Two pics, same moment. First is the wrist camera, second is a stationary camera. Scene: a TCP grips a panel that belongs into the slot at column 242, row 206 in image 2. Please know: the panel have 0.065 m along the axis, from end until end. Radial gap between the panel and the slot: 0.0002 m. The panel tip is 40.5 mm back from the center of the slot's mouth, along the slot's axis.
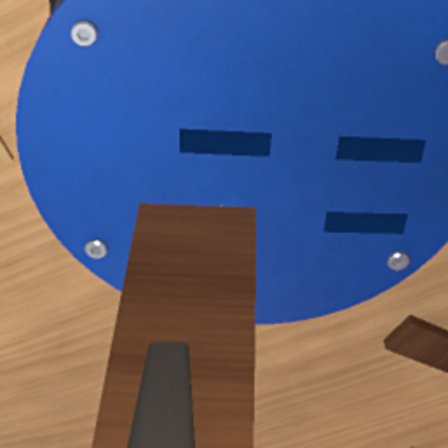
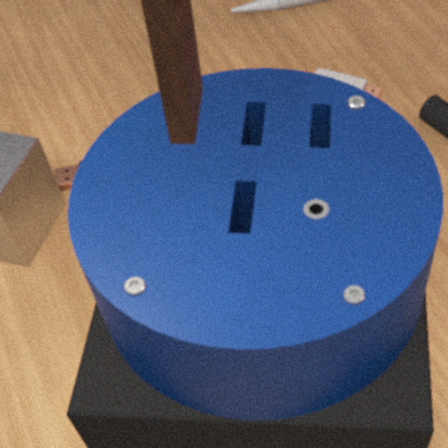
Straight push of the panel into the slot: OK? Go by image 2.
Not yet. Turn the panel 2° clockwise, as seen from its rear end. Shift the panel 12 mm right and 3 mm farther from the camera. Then guide it straight in.
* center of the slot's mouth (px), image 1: (225,143)
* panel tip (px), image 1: (197,218)
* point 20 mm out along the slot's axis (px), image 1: (224,196)
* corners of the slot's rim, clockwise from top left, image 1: (179,128), (272,132), (269,157), (179,152)
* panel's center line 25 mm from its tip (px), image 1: (187,322)
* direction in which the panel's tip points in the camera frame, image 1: [0.06, -0.53, 0.84]
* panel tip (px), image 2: (187,115)
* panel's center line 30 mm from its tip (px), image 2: (169,13)
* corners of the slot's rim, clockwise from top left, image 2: (235,180), (256,181), (250,233), (228,233)
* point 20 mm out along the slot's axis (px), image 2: (237,159)
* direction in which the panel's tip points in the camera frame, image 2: [-0.02, 0.56, 0.83]
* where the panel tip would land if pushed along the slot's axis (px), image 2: (205,218)
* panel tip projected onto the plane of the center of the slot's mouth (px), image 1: (204,102)
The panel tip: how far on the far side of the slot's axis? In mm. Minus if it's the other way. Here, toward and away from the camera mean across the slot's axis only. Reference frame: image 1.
-11
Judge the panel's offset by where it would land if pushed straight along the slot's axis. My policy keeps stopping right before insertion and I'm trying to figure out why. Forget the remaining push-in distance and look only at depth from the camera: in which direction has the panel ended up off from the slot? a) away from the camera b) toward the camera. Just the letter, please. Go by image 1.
b
